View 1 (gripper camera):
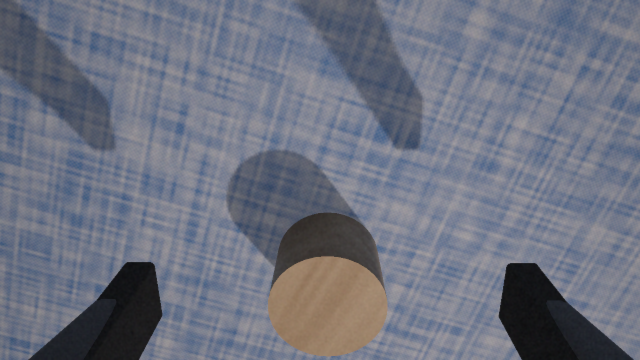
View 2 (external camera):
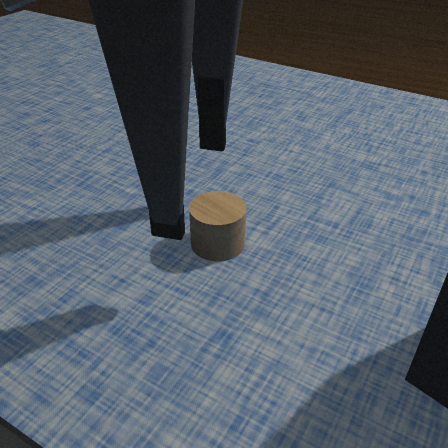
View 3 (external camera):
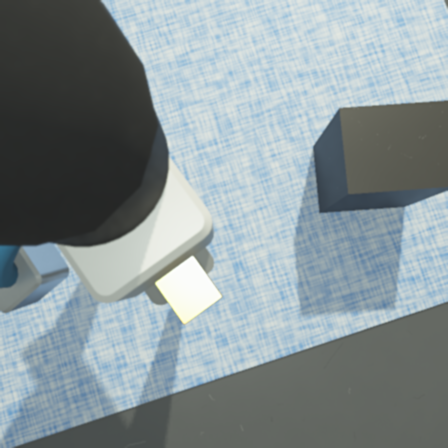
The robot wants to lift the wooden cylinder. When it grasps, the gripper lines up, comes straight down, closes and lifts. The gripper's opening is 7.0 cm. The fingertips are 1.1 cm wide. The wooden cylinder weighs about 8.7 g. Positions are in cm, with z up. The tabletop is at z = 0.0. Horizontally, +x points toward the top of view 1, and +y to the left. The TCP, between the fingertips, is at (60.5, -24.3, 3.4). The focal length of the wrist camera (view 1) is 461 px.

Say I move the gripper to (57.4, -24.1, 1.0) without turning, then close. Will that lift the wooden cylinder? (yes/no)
no

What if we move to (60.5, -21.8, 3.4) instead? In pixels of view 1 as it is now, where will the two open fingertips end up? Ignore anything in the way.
(41, 288) and (380, 289)

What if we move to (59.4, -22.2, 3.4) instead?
(71, 334) and (396, 335)

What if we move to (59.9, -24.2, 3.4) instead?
(160, 315) and (494, 317)
